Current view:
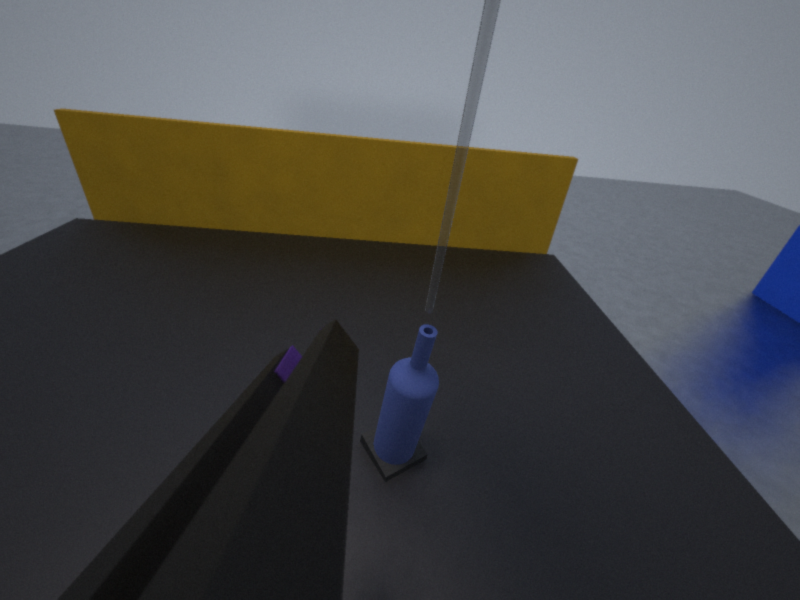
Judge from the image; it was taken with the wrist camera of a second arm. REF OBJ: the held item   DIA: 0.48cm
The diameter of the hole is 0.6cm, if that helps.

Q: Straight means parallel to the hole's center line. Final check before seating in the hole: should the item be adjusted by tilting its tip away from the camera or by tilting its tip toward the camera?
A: It should be adjusted by tilting its tip 11° toward the camera.
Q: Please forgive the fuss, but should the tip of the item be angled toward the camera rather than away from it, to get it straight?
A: Yes
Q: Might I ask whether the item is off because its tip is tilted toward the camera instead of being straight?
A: No
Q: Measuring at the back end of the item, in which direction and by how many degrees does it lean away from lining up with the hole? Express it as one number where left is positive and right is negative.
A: +3°
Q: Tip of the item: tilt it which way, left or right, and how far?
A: 3° to the left
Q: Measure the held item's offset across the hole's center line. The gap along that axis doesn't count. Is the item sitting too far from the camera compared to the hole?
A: Yes
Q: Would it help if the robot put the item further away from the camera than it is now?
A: No
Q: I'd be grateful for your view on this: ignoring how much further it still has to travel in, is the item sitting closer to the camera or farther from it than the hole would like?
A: farther
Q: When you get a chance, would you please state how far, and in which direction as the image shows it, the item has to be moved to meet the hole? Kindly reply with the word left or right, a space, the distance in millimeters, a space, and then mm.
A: right 3.2 mm
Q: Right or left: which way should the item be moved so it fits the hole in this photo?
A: right
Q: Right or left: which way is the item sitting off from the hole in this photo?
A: left
